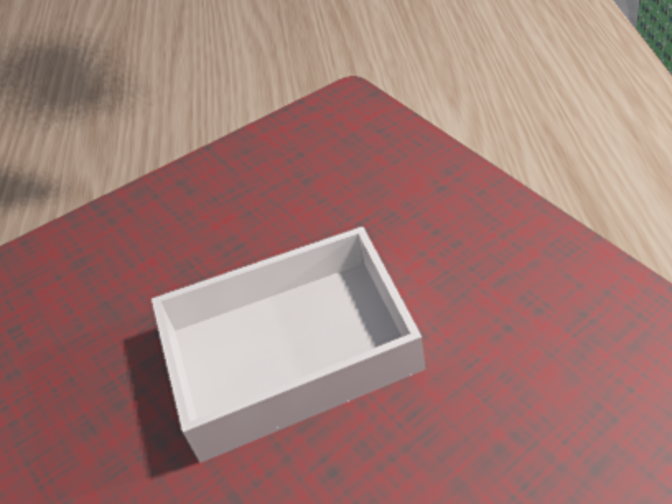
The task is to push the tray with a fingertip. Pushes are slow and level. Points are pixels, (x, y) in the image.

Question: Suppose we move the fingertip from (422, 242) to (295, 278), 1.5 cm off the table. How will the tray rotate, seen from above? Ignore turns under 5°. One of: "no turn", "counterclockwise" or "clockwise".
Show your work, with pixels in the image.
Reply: In the image, it goes mostly left.
The center of mass is at (290, 339). Projected to the push's height, it's at (288, 333).
The push's line passes above the center of mass.
Pushing left, above the center of mass, turns it counterclockwise.
Answer: counterclockwise
